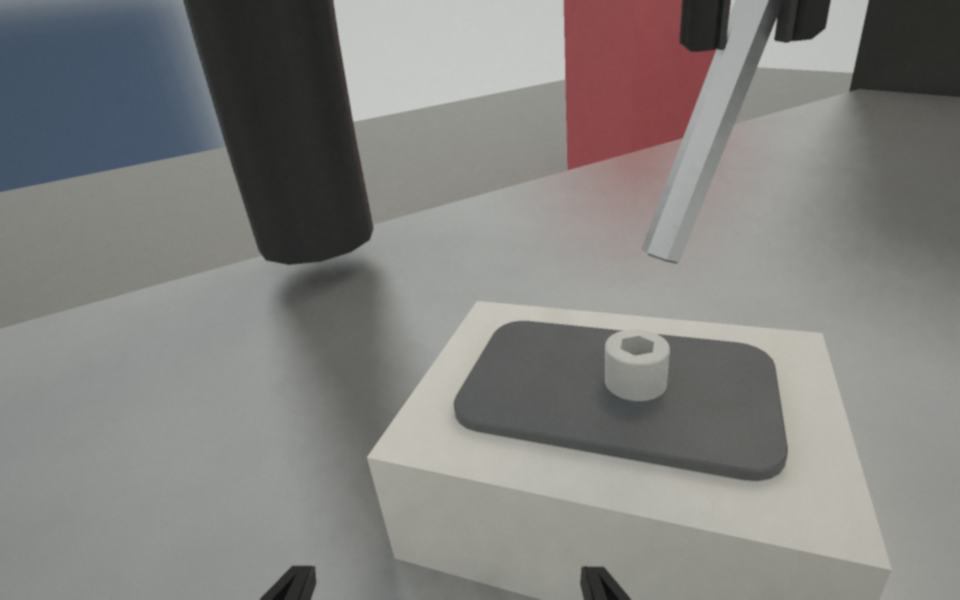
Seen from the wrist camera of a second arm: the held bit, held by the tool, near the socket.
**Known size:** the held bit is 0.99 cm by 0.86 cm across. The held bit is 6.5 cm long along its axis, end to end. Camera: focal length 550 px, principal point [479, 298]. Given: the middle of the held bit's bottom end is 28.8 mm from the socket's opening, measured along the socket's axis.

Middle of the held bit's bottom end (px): [659, 258]
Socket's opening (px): [637, 345]
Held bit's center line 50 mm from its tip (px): [739, 51]
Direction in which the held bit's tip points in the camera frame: [-0.29, 0.93, 0.24]
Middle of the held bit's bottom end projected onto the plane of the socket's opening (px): [653, 352]
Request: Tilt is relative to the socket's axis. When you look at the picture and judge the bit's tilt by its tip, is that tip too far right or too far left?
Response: The tip is too far left.
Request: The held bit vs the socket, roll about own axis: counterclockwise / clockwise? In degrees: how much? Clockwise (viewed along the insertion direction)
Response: Counterclockwise, 20 degrees
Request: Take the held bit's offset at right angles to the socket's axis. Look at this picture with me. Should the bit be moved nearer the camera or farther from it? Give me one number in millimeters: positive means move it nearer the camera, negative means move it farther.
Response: -3 mm
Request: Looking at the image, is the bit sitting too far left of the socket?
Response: No
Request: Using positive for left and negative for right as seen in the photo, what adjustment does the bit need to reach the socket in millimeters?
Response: +4 mm
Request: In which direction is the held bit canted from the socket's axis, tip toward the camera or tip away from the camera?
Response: Toward
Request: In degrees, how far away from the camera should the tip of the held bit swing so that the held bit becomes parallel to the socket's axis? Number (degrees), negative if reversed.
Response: 21
